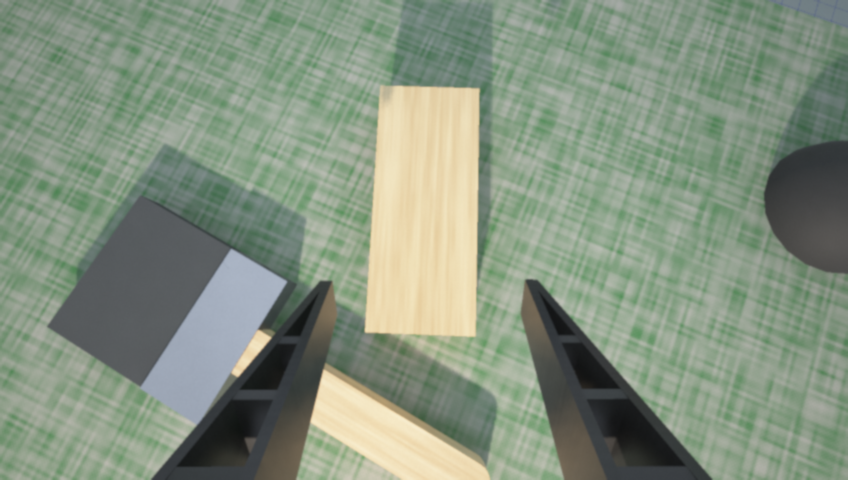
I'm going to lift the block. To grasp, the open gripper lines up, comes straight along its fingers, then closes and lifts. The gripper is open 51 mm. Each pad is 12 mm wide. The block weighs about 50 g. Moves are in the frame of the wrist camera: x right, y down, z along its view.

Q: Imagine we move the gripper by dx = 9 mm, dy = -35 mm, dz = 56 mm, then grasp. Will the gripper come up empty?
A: Yes.

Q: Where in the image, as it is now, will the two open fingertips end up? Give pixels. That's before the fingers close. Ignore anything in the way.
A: (386, 193) and (513, 192)
